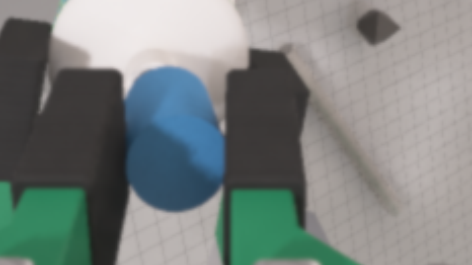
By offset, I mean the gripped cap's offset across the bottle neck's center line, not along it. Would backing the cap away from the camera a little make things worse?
No
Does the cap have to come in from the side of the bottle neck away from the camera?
No
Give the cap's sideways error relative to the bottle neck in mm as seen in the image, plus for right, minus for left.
+1.7 mm
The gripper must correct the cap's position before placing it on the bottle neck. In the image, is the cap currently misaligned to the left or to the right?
To the right
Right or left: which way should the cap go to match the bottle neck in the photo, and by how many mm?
Left, 1.7 mm
